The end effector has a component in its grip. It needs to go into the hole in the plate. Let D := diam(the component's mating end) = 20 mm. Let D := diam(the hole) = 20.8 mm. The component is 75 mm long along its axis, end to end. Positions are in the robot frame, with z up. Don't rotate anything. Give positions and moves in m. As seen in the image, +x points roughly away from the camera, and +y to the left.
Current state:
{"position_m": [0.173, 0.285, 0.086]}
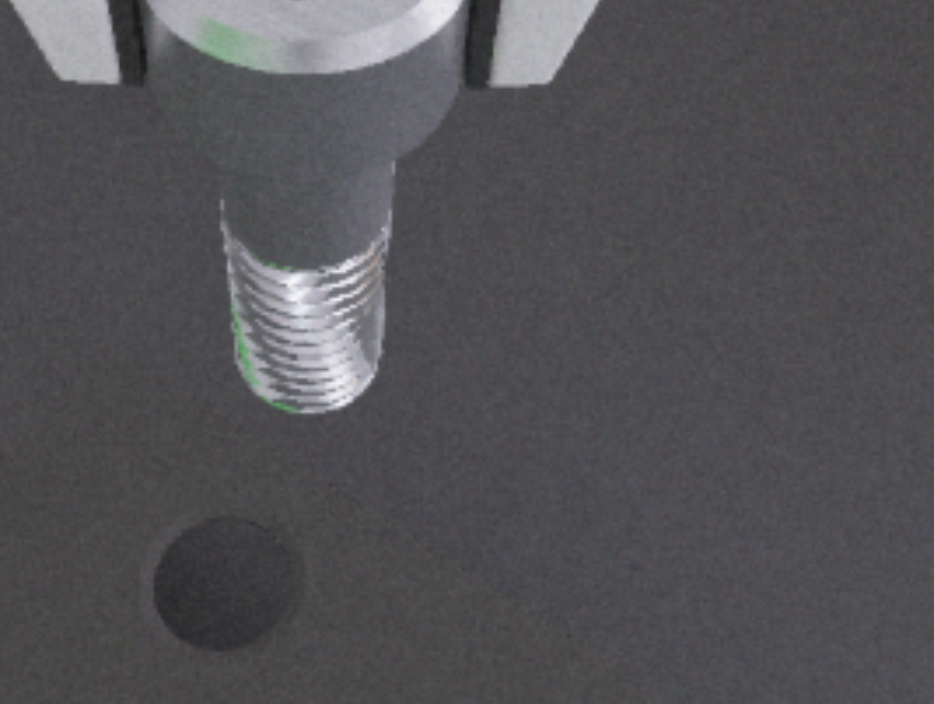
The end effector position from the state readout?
[0.173, 0.285, 0.086]
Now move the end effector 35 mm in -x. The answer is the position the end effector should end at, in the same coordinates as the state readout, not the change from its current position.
[0.138, 0.285, 0.086]
